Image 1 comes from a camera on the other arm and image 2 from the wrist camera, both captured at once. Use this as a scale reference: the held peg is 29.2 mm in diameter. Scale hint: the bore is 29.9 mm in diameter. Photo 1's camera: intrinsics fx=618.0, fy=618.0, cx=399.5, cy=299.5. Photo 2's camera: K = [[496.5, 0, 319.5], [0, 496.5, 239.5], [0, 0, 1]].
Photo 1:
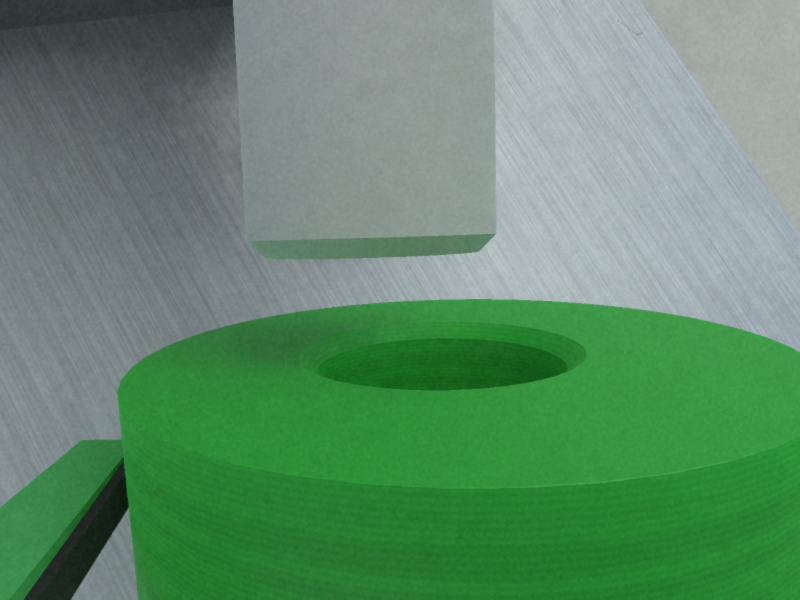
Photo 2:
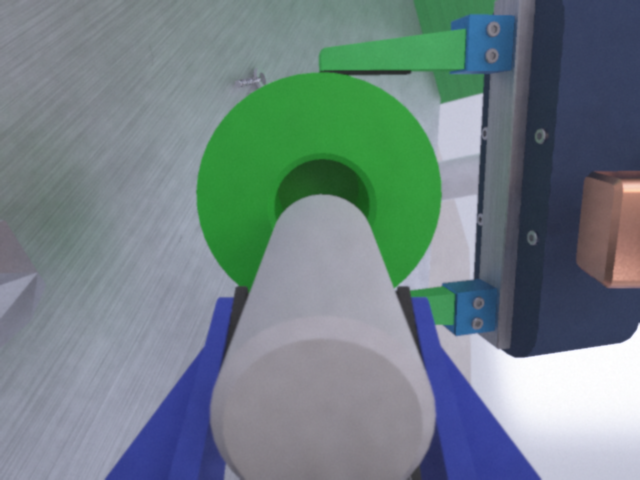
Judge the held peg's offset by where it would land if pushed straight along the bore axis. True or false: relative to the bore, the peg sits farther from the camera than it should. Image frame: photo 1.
True

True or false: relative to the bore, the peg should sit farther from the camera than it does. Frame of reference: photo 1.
False

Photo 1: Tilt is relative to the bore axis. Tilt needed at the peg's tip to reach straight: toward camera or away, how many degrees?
Away, 2.6°

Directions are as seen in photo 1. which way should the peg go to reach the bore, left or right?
right

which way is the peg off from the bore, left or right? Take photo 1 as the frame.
left
